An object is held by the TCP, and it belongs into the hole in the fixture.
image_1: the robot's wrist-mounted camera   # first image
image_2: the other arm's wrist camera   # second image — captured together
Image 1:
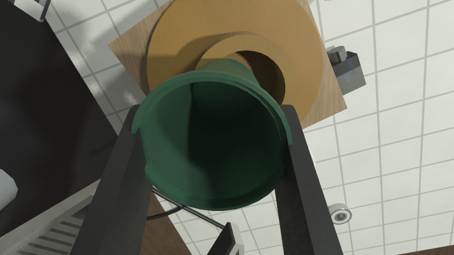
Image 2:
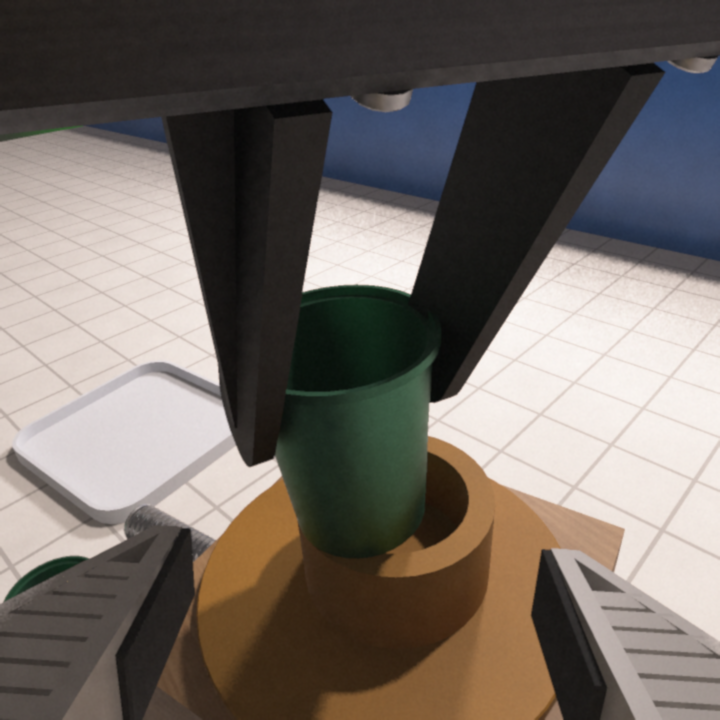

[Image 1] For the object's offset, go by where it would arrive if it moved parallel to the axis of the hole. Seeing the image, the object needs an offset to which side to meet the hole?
The right

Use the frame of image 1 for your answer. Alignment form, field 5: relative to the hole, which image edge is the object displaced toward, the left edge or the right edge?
Left edge

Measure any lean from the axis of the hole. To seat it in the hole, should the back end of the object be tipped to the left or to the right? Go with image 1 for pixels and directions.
right

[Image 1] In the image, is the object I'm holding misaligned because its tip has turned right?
Yes

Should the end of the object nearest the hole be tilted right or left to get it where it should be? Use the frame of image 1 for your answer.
left
